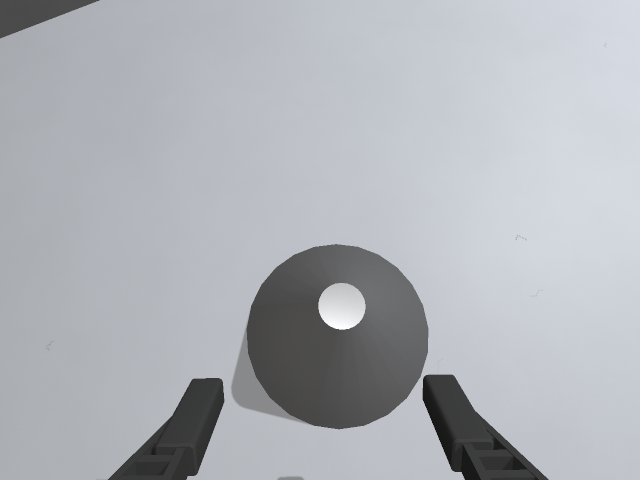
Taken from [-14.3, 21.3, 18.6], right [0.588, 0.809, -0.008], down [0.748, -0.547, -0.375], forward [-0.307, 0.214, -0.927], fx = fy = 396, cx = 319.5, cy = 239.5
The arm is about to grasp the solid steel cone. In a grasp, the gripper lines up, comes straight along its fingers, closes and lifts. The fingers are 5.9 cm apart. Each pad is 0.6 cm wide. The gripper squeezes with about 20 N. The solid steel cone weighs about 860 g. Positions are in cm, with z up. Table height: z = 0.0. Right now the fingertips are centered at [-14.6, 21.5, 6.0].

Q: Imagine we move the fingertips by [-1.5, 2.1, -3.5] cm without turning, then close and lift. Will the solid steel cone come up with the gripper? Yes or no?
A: No
